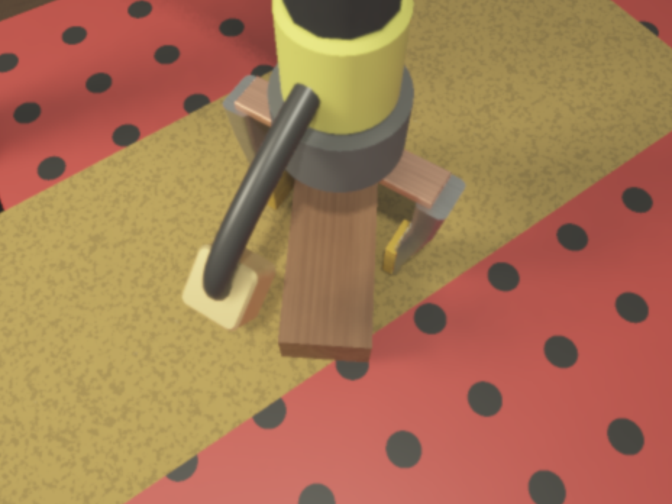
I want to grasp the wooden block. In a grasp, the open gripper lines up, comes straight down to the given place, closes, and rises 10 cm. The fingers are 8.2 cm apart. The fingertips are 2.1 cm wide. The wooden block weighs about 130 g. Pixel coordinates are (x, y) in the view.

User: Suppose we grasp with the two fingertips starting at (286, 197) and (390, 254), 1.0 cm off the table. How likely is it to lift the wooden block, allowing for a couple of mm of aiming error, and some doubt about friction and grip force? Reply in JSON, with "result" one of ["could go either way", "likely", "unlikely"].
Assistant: {"result": "could go either way"}
